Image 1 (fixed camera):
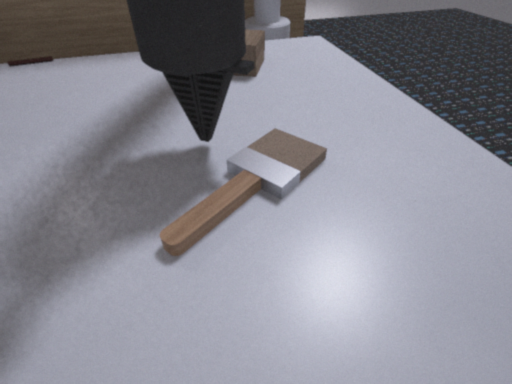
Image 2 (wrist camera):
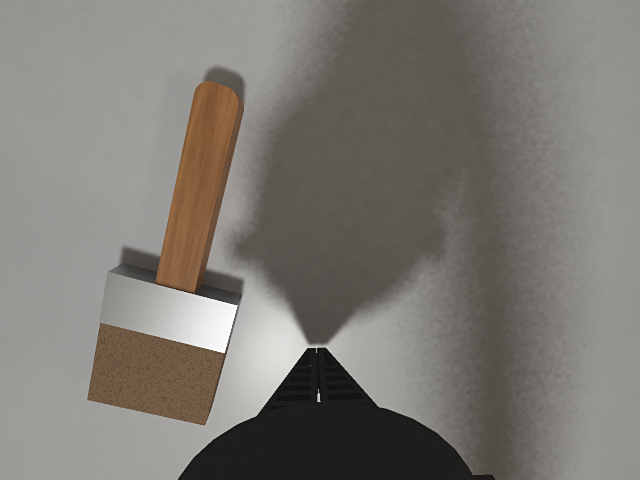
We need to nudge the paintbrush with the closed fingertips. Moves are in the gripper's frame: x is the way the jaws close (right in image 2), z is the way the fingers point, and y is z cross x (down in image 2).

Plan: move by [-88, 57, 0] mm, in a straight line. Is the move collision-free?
No

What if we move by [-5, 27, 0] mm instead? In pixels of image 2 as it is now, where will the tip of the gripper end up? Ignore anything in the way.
[306, 399]

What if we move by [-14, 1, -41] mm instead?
[284, 420]
